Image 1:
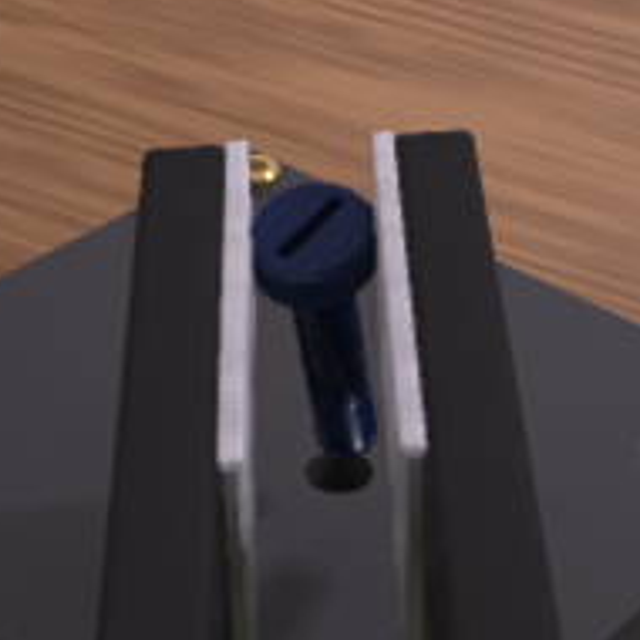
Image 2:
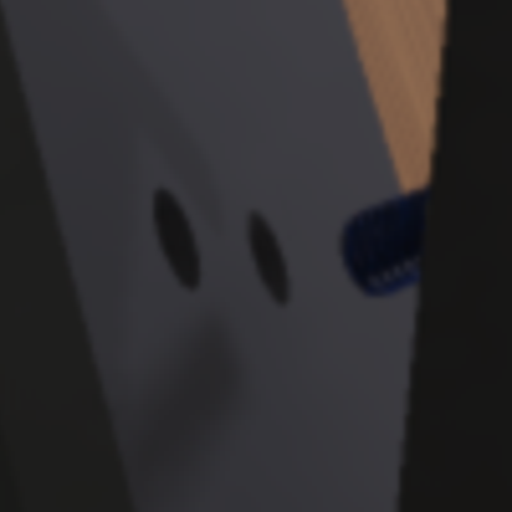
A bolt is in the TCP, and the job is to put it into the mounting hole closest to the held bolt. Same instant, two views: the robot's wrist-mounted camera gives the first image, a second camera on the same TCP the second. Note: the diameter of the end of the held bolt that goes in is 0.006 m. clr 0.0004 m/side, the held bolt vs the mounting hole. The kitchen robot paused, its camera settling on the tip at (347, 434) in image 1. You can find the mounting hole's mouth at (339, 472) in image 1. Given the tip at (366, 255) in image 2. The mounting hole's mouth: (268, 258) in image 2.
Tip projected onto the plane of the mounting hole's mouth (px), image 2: (267, 297)
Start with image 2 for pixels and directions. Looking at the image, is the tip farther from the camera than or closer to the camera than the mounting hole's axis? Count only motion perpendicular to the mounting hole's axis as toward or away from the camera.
Closer
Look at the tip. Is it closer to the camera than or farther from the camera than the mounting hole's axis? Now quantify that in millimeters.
Closer, 3.1 mm
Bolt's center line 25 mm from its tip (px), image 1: (315, 256)
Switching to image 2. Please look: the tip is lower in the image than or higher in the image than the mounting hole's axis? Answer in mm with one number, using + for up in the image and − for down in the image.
-2.4
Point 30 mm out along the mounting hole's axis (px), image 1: (353, 197)
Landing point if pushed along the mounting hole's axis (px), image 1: (343, 497)
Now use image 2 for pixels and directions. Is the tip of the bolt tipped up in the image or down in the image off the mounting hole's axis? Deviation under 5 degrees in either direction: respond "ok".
ok
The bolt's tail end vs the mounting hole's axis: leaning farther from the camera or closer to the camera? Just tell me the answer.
Closer
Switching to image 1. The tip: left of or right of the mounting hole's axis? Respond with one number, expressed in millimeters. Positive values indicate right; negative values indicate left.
0.6
